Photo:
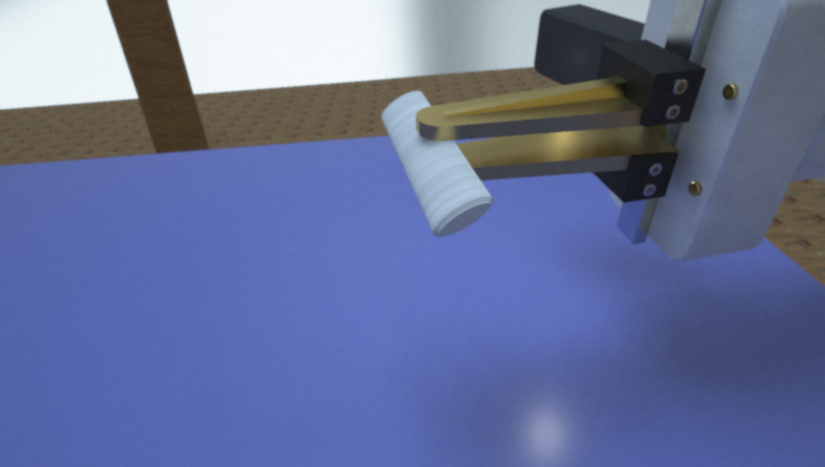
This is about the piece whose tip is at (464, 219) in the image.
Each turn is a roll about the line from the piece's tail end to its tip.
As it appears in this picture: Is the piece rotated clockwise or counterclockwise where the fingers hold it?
Counterclockwise
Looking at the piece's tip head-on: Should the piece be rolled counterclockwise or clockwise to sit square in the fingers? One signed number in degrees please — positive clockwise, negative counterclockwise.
29.5
